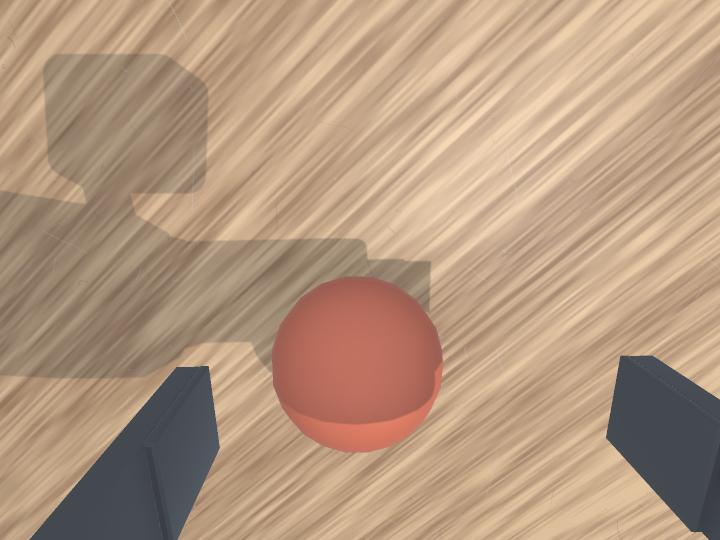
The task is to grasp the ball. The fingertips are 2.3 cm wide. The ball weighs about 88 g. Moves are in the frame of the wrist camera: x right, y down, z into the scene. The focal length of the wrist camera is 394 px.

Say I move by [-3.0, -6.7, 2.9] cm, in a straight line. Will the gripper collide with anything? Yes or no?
No
